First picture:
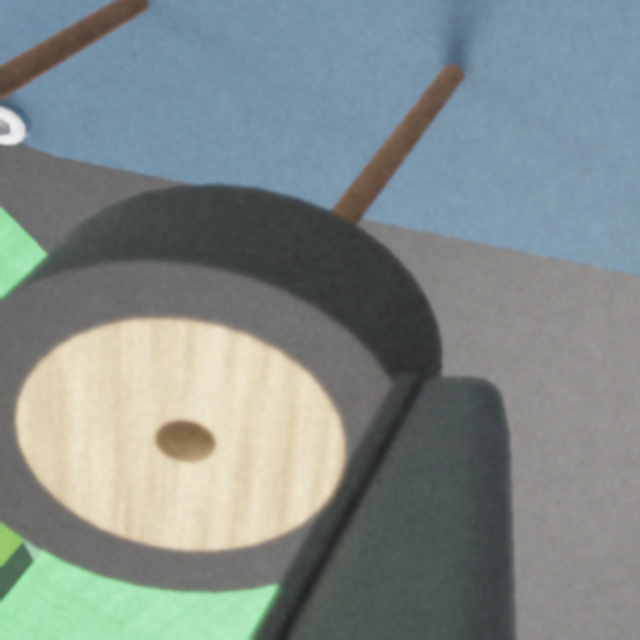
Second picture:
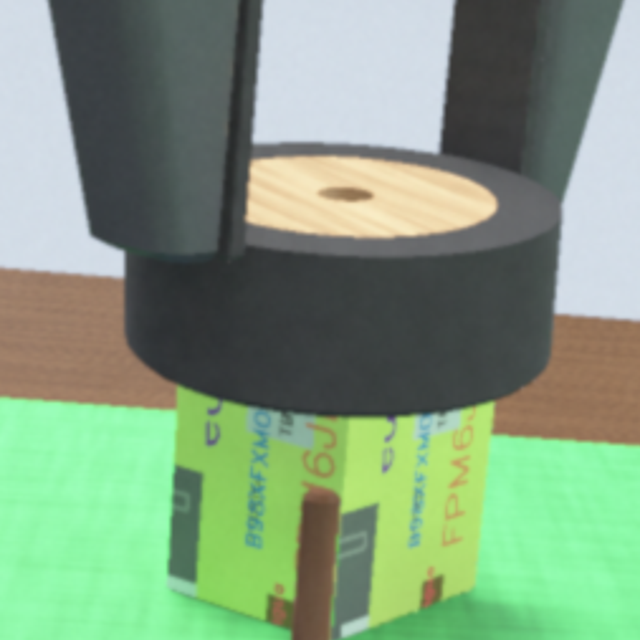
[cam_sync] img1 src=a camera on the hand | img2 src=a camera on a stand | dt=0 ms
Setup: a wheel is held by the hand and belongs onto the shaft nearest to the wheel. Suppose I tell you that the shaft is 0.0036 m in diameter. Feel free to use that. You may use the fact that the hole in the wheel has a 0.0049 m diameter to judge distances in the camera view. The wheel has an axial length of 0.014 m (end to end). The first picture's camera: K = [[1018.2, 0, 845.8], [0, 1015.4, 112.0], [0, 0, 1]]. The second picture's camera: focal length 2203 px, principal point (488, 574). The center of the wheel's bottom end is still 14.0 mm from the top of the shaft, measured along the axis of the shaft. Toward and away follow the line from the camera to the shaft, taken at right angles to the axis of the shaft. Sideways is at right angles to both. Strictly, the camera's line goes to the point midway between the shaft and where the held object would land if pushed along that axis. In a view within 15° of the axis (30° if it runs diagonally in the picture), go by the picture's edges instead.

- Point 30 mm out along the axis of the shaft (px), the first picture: (139, 485)
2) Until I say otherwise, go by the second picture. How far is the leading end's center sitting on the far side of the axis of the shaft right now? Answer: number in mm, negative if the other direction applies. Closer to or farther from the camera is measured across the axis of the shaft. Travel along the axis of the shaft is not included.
-2.8
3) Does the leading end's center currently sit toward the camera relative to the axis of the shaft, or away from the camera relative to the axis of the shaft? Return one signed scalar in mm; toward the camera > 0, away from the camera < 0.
2.8
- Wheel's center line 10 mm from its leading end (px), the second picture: (343, 236)
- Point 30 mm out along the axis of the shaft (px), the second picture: (349, 158)
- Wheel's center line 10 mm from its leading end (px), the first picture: (204, 412)
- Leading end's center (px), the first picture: (248, 344)
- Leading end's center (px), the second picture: (339, 347)
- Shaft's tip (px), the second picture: (322, 491)
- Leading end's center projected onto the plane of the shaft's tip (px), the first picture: (310, 262)
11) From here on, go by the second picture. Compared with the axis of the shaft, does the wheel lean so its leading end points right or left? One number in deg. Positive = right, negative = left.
2
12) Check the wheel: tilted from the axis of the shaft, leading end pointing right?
Yes
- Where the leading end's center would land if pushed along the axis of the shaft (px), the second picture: (326, 500)
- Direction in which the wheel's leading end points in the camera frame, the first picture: [-0.13, -0.42, 0.90]
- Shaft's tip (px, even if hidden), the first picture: (297, 277)
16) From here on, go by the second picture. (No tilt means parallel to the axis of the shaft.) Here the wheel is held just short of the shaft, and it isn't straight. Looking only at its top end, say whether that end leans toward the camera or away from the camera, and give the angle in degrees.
Toward the camera, 6°
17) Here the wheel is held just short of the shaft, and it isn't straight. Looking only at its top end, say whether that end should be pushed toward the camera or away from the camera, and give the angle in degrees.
Away from the camera, 6°
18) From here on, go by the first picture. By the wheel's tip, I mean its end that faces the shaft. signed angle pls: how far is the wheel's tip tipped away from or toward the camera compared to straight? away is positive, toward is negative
+5°
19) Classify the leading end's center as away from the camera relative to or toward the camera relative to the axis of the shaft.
Toward
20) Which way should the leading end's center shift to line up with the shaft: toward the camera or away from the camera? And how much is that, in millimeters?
Away, 2.8 mm
